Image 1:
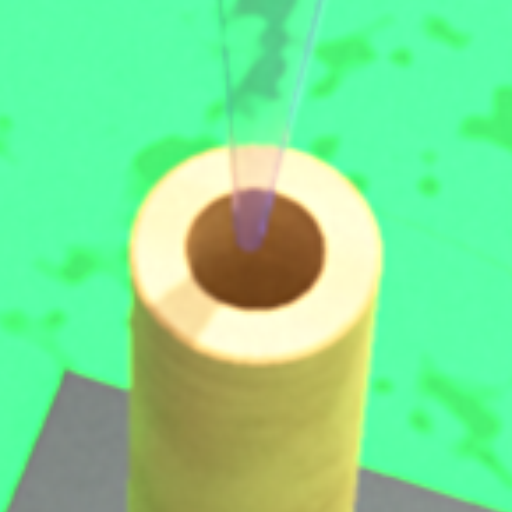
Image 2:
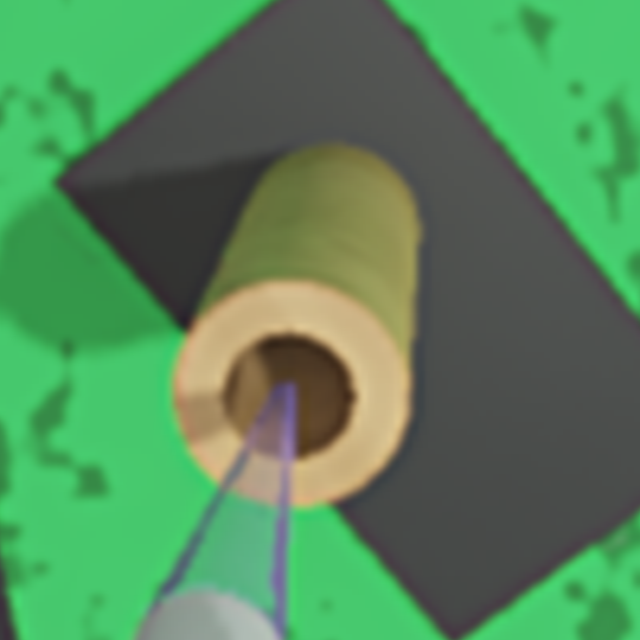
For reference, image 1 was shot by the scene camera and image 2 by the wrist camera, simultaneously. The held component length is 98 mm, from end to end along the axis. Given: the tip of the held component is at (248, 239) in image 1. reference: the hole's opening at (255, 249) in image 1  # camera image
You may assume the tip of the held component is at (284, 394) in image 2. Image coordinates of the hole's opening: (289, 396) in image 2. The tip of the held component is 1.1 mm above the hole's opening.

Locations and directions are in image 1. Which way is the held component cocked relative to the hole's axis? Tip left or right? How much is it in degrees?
Left, 1 degree
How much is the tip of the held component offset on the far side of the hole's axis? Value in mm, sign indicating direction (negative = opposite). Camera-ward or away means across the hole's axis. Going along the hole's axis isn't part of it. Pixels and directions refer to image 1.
0.2
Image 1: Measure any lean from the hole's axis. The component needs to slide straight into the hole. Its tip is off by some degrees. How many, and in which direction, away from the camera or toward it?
4 degrees, away from the camera.
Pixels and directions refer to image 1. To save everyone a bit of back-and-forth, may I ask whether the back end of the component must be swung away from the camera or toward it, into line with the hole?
Away
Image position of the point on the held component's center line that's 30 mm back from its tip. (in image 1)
(266, 39)
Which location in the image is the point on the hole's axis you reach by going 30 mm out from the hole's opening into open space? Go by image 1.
(269, 25)
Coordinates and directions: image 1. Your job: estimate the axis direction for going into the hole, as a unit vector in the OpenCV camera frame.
[-0.01, 0.61, 0.79]
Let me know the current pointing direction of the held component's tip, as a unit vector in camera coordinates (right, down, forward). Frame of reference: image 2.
[0.03, -0.48, 0.87]
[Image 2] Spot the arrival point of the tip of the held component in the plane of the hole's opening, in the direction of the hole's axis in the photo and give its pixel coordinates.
(285, 390)
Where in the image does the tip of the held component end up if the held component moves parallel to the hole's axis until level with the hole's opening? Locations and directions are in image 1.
(248, 246)
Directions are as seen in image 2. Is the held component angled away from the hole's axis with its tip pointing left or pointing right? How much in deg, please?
Right, 1 degree
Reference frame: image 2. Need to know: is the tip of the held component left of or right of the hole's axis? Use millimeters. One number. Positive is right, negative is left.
-0.4
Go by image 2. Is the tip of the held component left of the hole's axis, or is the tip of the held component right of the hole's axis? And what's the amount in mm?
Left, 0.4 mm
